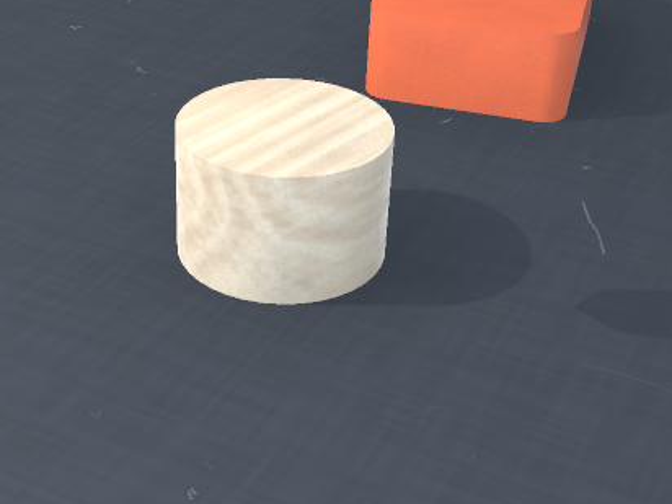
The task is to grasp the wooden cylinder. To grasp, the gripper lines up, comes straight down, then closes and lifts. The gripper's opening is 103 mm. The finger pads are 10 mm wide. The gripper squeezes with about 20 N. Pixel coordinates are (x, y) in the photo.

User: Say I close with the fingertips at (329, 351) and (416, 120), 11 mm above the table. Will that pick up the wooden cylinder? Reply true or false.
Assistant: false
